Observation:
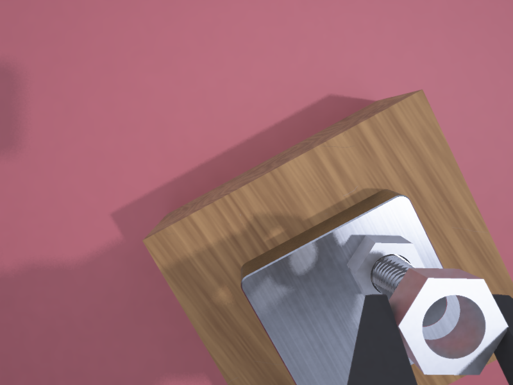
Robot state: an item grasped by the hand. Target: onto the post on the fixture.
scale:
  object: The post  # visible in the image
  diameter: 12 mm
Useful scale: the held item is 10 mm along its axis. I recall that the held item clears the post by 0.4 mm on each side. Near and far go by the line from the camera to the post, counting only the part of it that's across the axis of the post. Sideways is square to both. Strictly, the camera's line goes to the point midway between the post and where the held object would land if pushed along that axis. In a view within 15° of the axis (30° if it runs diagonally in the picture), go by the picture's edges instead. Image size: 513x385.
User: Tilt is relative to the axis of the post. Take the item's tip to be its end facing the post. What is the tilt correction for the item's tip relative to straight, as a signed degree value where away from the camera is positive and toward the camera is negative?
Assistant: -4°

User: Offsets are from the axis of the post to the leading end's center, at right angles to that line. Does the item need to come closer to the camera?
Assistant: No.

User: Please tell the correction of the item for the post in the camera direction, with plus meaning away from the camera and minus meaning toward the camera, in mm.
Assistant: +3.5 mm

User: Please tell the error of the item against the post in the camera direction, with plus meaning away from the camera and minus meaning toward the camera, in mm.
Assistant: -3.5 mm

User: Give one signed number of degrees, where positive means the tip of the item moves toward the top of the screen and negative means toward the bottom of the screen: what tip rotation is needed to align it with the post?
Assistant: 4

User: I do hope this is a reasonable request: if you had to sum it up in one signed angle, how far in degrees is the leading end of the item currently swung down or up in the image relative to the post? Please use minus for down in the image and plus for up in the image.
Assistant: -4°
